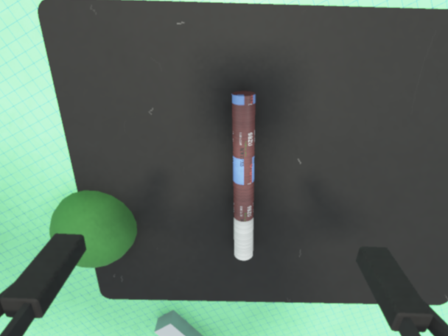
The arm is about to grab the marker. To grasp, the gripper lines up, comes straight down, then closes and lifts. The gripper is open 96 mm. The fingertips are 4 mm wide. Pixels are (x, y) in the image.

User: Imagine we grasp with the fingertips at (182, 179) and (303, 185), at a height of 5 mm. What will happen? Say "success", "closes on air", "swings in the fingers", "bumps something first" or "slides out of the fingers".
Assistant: success
